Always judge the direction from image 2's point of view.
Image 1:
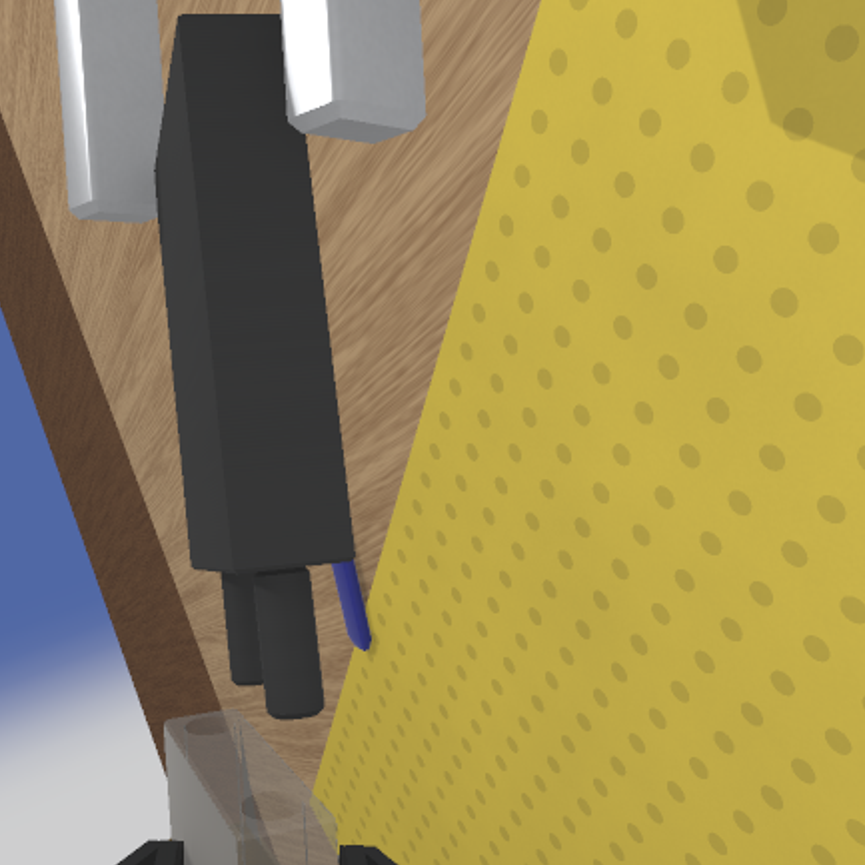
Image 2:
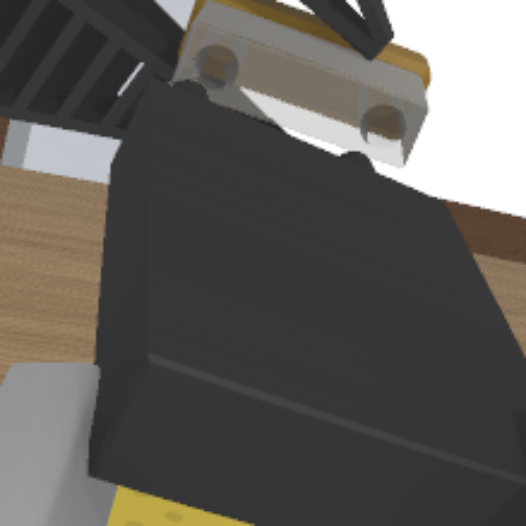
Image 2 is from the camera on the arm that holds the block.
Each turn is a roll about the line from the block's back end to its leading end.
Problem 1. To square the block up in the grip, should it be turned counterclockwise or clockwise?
counterclockwise
